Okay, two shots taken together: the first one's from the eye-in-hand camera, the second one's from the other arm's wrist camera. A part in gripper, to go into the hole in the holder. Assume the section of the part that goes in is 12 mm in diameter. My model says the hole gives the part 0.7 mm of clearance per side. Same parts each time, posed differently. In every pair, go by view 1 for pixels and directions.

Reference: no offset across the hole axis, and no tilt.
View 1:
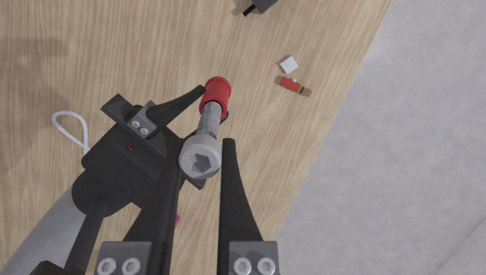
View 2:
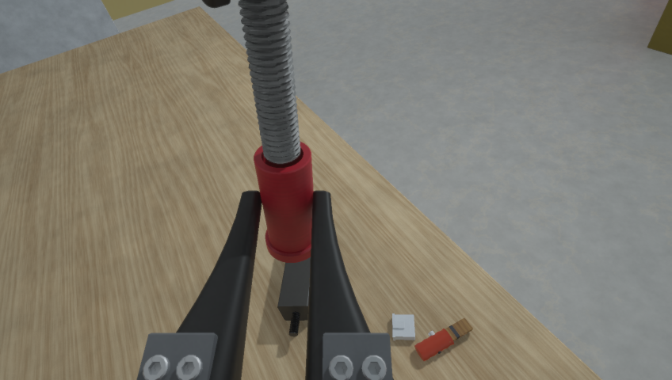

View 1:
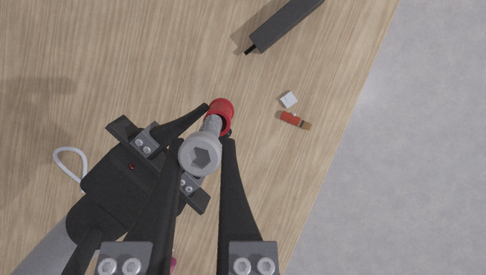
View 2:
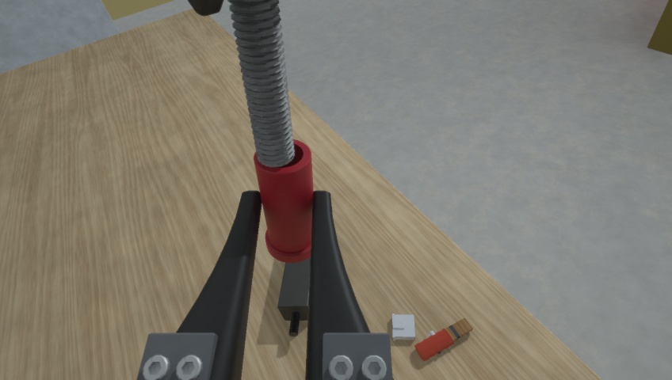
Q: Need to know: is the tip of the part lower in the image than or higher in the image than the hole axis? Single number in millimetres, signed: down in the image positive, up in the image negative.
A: -1
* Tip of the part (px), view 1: (213,122)
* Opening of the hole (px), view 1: (216,123)
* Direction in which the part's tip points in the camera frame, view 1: [-0.01, -0.28, 0.96]
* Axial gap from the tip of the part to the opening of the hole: 0 mm

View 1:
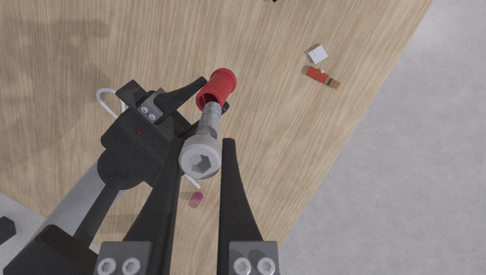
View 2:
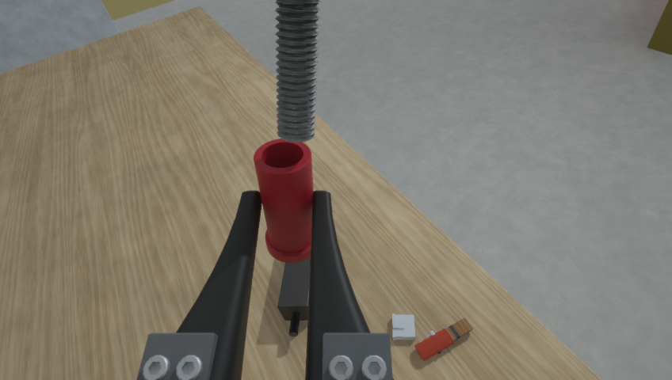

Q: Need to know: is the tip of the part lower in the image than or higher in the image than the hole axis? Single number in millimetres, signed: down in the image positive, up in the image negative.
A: 2
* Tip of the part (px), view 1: (212,109)
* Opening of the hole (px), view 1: (208,102)
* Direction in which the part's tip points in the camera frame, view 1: [-0.01, -0.45, 0.89]
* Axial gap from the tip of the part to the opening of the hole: 6 mm

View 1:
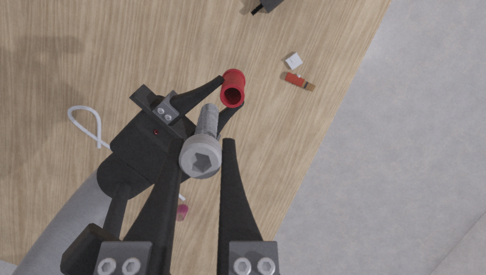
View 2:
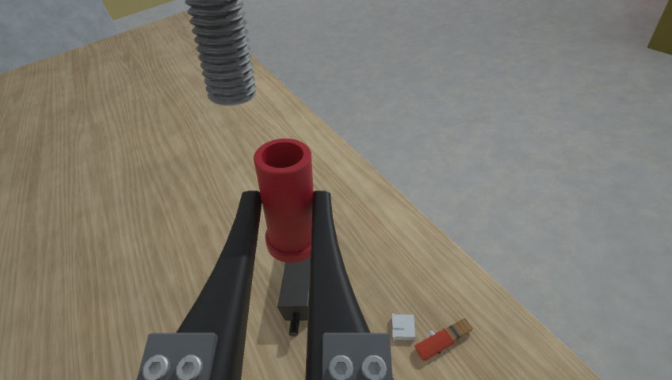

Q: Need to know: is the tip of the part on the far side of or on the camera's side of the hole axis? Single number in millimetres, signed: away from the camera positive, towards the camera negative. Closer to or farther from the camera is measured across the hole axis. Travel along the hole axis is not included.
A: 4
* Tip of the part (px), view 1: (210,111)
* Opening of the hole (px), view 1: (232,96)
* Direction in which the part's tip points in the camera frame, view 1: [-0.04, -0.43, 0.90]
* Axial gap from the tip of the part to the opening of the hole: 27 mm

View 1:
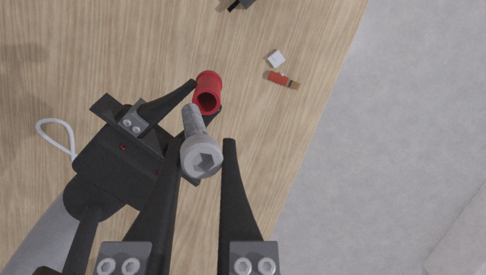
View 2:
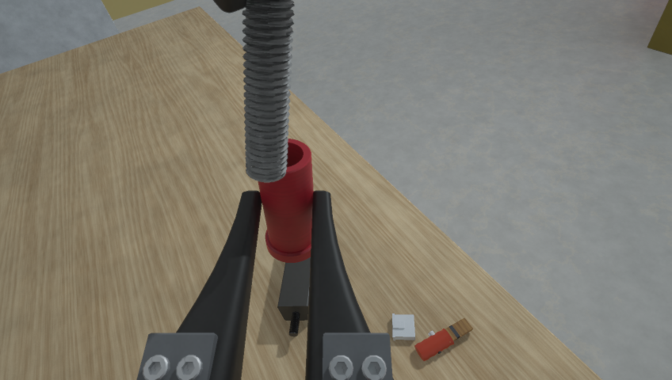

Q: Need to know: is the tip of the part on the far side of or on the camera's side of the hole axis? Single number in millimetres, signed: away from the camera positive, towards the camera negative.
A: 8
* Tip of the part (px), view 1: (190,111)
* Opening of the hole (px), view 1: (206,102)
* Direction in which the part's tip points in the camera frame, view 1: [-0.25, -0.43, 0.87]
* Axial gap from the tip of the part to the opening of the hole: 2 mm
